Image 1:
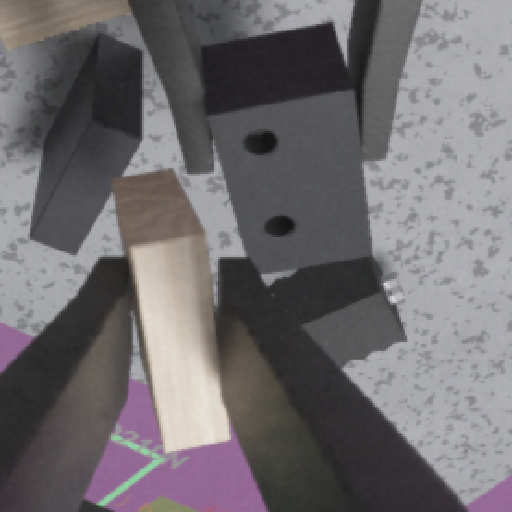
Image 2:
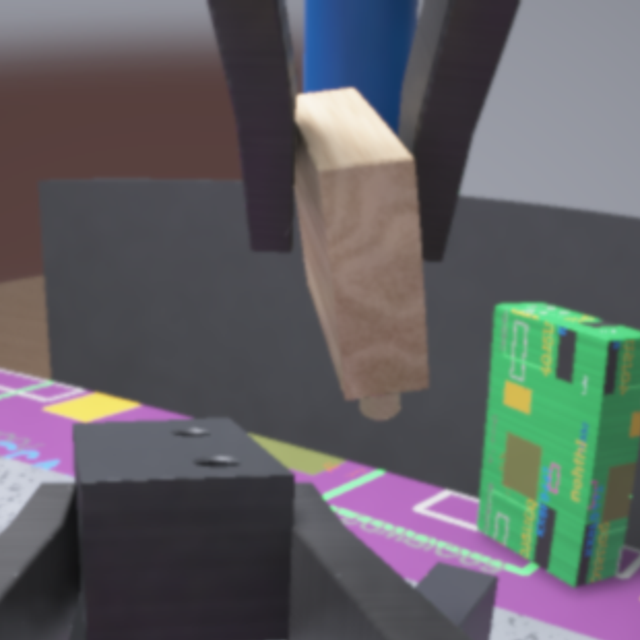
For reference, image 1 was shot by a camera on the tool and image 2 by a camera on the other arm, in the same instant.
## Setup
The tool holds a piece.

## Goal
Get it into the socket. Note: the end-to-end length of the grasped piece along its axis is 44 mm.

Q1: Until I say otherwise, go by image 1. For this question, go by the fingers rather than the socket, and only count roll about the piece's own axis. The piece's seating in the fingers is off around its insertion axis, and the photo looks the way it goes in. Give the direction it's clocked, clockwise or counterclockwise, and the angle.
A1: counterclockwise, 7.7°
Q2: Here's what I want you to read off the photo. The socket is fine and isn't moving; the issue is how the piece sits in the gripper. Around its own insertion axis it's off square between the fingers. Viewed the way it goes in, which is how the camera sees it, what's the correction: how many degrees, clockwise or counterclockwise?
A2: 7.7 degrees clockwise
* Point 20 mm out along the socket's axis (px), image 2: (204, 326)
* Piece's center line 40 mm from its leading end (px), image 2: (342, 147)
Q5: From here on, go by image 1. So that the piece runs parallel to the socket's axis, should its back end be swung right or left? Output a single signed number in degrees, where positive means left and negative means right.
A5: 9.7
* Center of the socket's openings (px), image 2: (204, 446)
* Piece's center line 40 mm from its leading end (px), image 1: (180, 340)
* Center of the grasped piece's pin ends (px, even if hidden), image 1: (150, 252)
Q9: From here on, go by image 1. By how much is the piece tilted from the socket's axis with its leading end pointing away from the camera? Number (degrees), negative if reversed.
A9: 23.3
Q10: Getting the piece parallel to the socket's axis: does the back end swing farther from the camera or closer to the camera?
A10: Farther
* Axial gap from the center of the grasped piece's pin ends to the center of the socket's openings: 12.5 mm
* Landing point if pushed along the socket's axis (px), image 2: (363, 442)
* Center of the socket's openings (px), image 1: (270, 188)
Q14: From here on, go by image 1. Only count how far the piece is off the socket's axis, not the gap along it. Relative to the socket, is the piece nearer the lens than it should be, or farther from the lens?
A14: Farther
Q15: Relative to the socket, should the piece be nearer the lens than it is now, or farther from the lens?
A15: Nearer
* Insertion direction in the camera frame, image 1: [-0.02, -0.80, 0.60]
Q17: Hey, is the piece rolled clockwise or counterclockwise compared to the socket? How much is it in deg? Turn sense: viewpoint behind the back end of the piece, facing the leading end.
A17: Clockwise, 8.9 deg
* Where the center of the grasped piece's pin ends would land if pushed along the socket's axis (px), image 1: (150, 212)
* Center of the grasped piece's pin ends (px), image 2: (365, 370)
